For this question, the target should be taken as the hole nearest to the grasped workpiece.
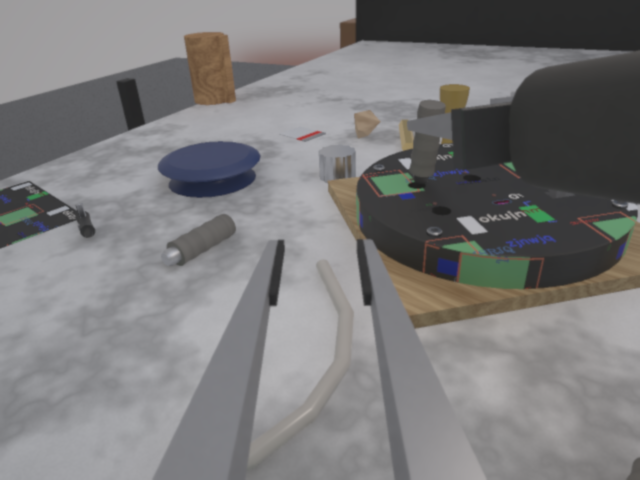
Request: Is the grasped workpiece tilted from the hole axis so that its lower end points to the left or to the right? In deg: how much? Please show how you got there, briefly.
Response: Lower end at (420, 181)
30 mm back along its center line: (428, 127)
If it were straight, that would be at (423, 125)
The difference has a component of 4.9 px to the right
At about 2.06 px/mm, that's 4.9 / 2.06 = 2.4 mm
Its back end leans asin(2.4 / 30) = 5° that way, so its lower end points to the left
Answer: 5 degrees left
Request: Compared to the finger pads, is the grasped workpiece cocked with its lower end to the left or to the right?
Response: Left
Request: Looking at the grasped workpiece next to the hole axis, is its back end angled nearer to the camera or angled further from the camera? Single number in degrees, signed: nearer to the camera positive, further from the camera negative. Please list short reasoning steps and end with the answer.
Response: Lower end at (420, 181)
30 mm back along its center line: (428, 127)
If it were straight, that would be at (423, 125)
The difference has a component of 1.7 px nearer to the camera
At about 0.62 px/mm, that's 1.7 / 0.62 = 2.7 mm
Its back end leans asin(2.7 / 30) = 5° that way, so its lower end points further from the camera
Answer: +5
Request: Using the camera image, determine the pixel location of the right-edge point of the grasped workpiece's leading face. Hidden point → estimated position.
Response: (426, 181)
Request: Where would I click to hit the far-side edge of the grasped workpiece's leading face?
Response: (420, 178)
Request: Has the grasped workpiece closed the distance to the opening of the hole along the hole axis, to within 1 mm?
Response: Yes
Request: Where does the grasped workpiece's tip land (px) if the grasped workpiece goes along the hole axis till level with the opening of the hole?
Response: (420, 182)
